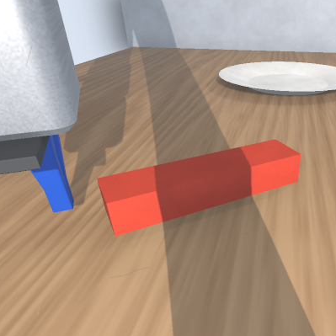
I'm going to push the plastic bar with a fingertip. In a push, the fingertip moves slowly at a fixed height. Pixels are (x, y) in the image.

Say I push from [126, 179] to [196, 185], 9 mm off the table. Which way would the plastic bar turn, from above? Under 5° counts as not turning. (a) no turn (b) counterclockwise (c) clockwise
b
